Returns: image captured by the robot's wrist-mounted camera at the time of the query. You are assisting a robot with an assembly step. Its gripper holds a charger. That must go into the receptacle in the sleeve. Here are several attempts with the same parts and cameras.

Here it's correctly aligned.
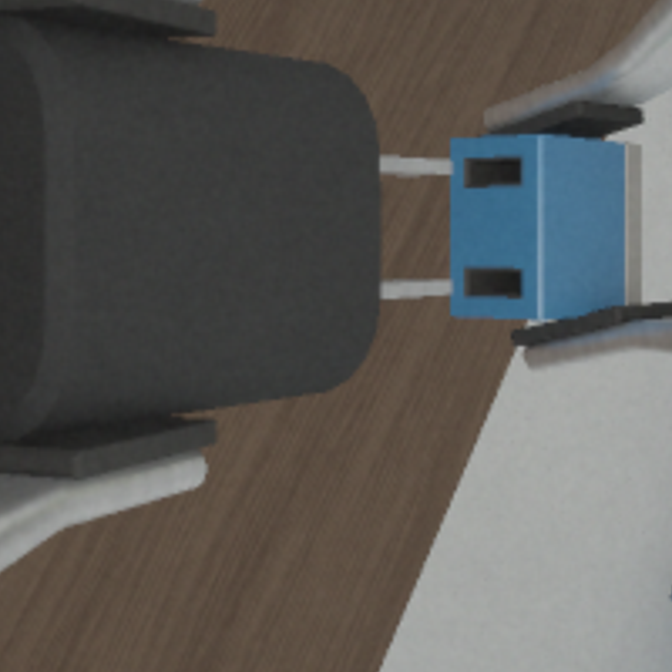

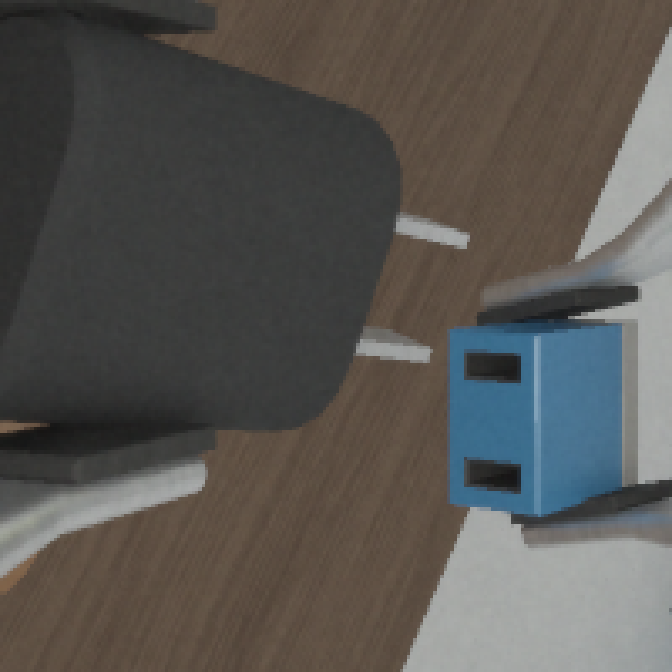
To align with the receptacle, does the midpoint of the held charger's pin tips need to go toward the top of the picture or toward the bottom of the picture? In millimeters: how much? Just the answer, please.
15 mm down
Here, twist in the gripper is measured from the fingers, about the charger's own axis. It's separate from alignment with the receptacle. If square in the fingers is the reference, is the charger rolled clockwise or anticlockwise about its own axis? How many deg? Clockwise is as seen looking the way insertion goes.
16° clockwise
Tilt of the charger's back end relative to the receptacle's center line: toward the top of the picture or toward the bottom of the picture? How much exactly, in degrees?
9° up
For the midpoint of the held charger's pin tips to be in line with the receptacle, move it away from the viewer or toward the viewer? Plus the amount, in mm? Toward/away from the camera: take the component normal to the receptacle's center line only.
4 mm away
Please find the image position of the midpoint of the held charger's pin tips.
[429, 290]
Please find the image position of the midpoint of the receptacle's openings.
[491, 421]

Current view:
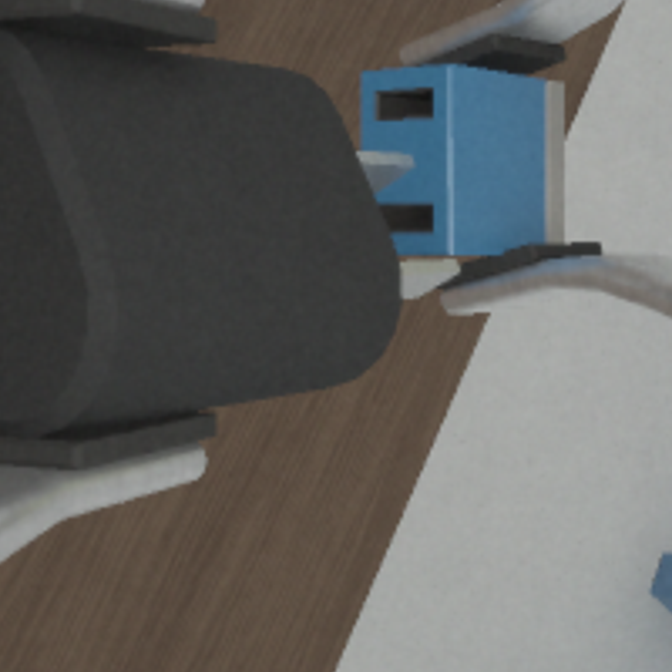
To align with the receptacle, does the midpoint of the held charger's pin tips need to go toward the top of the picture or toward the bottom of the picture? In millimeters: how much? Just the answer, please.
7 mm up
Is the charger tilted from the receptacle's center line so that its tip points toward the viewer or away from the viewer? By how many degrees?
2° away
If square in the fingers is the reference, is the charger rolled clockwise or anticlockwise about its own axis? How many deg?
27° anticlockwise
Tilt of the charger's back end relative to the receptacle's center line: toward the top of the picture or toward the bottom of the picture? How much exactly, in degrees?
0°
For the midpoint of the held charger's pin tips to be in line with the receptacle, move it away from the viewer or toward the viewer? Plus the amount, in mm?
4 mm away
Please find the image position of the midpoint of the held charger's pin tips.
[416, 225]
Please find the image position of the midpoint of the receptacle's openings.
[403, 161]

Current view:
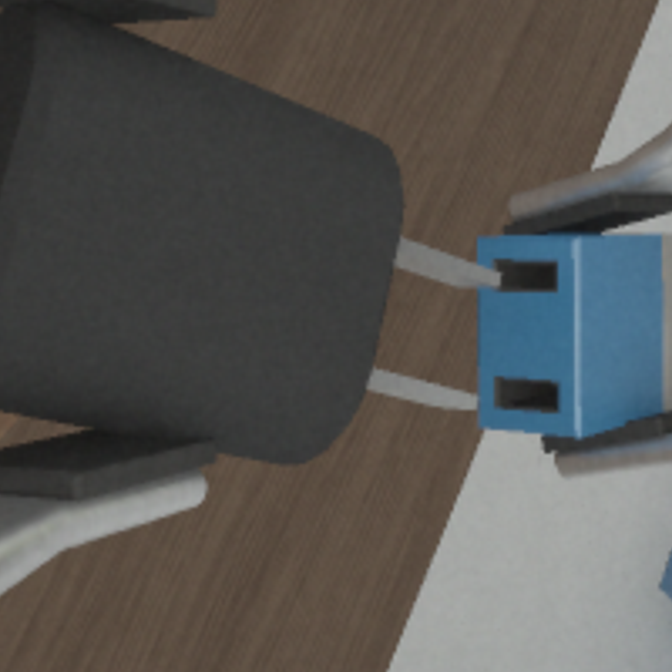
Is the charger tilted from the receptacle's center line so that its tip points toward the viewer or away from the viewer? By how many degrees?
10° toward
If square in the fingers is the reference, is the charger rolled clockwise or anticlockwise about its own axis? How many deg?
2° anticlockwise
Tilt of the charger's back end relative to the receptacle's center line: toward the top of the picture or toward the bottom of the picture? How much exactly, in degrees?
19° up
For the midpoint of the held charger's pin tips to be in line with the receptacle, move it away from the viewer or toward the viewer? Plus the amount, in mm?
2 mm toward
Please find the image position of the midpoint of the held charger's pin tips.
[470, 341]
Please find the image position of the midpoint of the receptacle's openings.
[525, 335]

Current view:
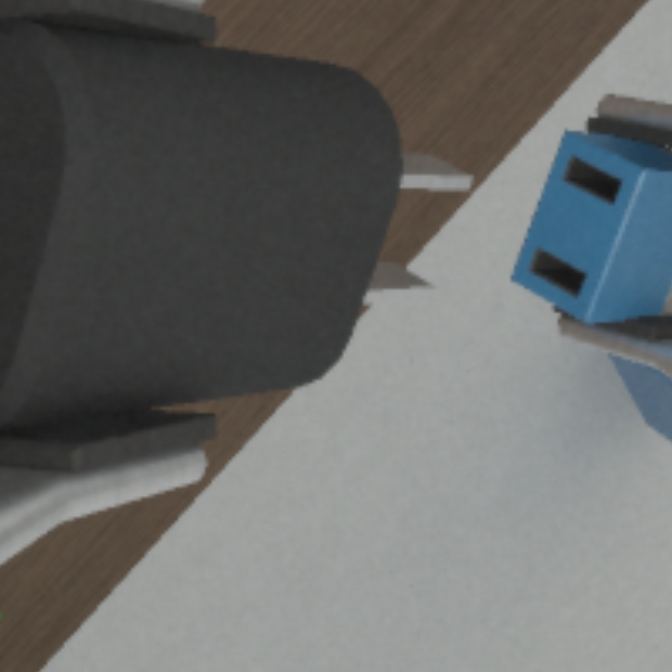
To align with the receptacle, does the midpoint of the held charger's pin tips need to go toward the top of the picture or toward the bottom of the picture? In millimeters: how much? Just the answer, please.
0 mm
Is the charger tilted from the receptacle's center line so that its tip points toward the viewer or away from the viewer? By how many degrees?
0°
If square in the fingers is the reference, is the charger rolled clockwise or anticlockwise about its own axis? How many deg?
24° clockwise
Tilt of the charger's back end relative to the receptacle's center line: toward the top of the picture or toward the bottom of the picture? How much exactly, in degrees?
0°
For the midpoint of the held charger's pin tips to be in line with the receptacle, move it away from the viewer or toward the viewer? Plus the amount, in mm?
0 mm
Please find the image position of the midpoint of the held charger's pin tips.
[432, 226]
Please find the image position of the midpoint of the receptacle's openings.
[574, 226]

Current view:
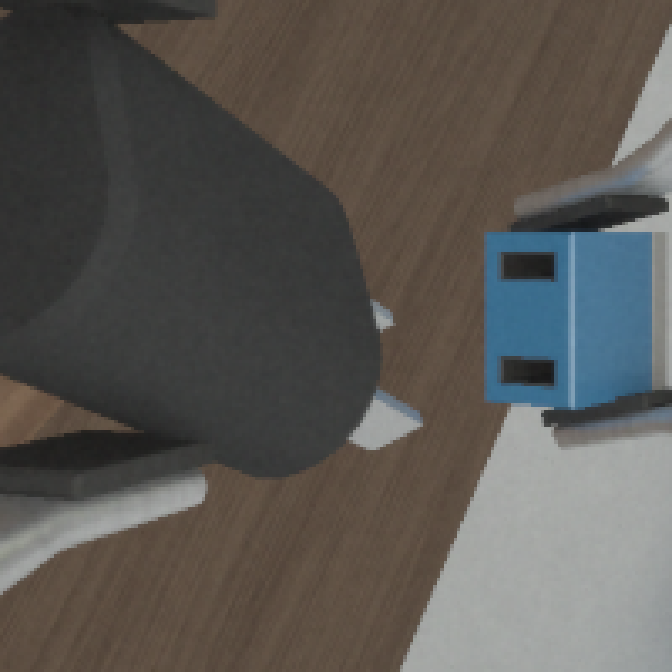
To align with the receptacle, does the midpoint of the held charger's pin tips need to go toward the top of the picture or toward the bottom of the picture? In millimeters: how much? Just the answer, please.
5 mm up
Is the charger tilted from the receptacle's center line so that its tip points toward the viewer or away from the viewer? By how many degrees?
10° away
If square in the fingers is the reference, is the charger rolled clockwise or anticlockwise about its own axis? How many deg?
30° anticlockwise
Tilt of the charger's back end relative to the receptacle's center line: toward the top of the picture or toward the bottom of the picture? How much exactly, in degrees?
22° up
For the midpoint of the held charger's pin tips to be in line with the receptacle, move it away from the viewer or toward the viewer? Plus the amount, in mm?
4 mm toward
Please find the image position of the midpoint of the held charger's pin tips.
[383, 381]
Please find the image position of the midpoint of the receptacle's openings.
[526, 319]

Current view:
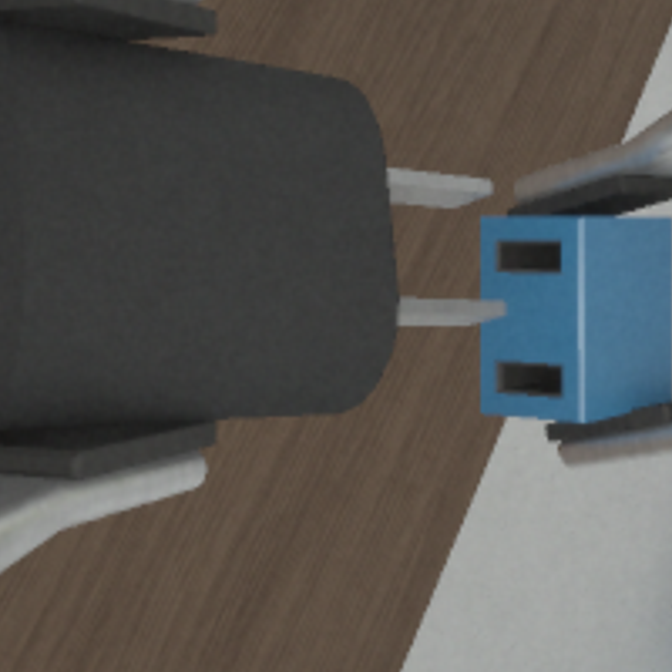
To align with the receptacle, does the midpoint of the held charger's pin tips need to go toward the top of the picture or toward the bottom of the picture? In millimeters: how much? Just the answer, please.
7 mm down
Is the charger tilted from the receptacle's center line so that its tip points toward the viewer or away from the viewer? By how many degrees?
12° toward
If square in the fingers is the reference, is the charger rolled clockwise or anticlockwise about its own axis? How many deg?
13° anticlockwise
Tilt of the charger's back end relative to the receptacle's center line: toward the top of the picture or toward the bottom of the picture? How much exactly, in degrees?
5° up
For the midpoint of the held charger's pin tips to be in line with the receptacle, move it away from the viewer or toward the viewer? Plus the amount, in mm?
4 mm toward
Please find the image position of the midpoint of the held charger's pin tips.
[480, 253]
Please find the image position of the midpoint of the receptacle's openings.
[528, 317]

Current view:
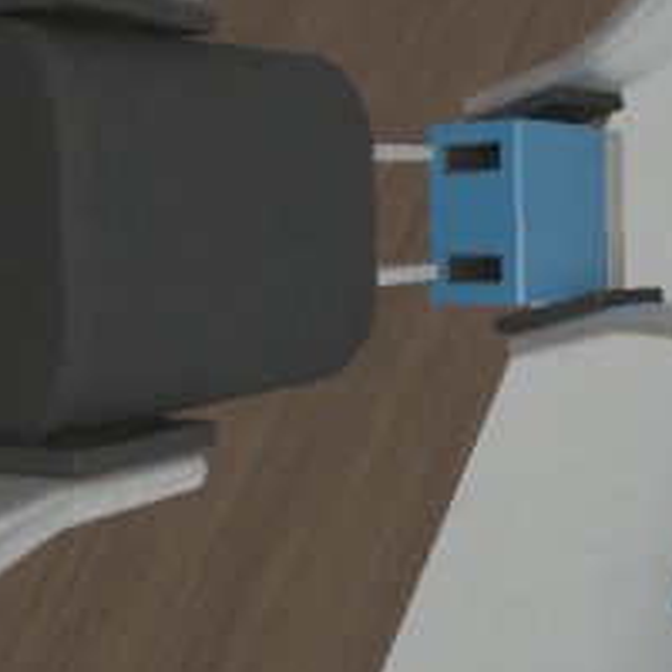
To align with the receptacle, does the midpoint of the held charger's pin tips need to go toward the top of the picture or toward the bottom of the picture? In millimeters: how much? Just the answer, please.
0 mm
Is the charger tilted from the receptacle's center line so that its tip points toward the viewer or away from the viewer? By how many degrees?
4° away
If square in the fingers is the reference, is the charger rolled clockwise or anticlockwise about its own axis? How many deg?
0°
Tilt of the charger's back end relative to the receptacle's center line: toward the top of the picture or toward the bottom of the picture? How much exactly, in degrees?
2° down
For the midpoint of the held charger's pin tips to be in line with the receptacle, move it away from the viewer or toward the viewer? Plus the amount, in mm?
1 mm toward
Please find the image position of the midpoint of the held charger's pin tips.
[413, 212]
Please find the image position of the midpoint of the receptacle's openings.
[472, 213]
